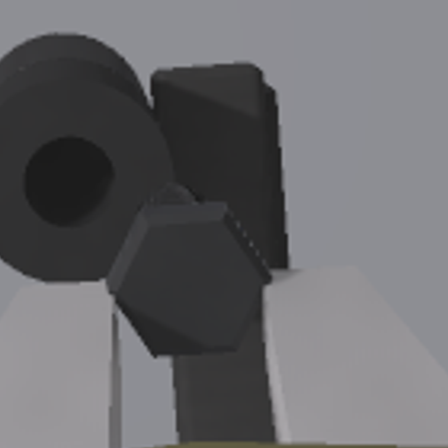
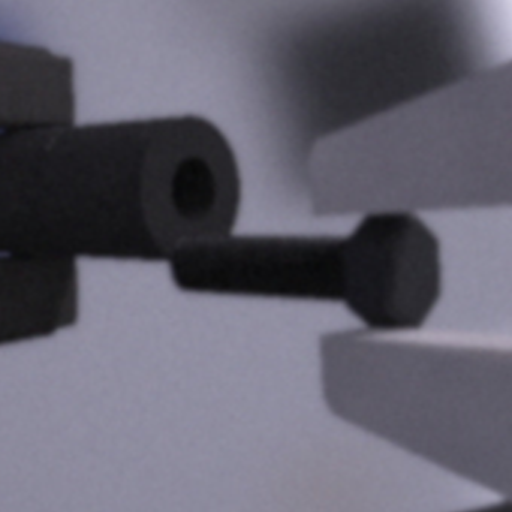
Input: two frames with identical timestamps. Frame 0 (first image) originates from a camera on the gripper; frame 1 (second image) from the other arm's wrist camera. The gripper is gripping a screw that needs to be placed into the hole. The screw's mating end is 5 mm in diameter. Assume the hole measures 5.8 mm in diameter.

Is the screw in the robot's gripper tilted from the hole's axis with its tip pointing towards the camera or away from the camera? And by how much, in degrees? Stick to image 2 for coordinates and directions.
0°
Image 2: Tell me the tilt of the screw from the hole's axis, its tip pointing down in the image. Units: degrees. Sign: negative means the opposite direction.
1
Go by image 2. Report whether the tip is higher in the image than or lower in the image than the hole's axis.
lower
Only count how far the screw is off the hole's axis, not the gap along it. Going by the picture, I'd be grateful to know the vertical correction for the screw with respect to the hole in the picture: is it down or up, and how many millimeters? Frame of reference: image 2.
Up, 6.4 mm
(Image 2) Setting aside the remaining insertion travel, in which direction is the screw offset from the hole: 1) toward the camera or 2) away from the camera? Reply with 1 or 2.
1
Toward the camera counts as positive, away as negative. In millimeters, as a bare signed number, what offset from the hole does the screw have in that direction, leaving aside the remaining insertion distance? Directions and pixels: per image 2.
2.4
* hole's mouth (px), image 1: [69, 182]
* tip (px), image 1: [173, 221]
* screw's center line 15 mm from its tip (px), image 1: [184, 264]
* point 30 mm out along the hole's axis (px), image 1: [78, 266]
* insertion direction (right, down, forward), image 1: [0.02, -0.10, 1.00]
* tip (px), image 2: [187, 263]
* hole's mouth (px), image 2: [194, 189]
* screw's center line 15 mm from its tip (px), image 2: [337, 268]
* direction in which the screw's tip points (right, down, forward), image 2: [-0.78, 0.03, 0.63]
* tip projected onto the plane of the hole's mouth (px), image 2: [173, 262]
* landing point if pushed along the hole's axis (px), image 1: [172, 217]
